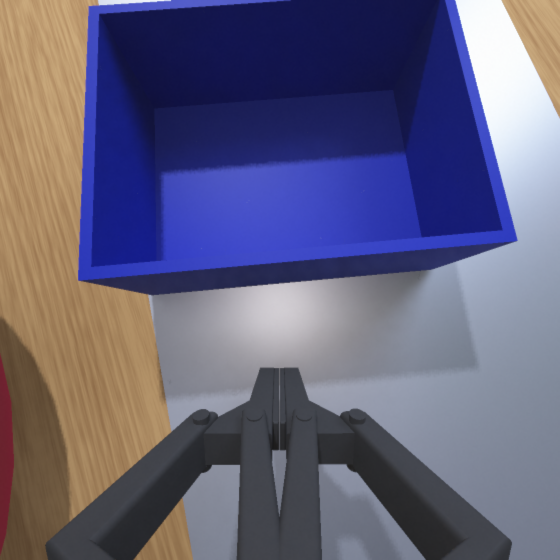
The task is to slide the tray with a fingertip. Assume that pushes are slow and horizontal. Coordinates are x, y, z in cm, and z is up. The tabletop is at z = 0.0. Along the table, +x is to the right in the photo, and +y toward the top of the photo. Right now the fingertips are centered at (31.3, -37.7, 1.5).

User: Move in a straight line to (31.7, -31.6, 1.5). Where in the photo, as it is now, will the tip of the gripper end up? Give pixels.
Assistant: (286, 235)

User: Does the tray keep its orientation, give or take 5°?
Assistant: Yes
